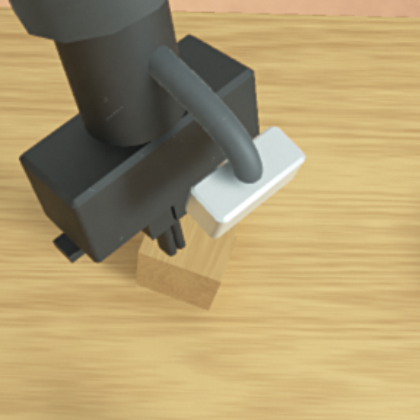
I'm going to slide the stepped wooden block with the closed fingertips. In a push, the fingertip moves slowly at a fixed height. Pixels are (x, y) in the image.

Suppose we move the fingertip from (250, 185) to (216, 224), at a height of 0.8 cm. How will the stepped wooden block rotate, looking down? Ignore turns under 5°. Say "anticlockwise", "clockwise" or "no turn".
no turn
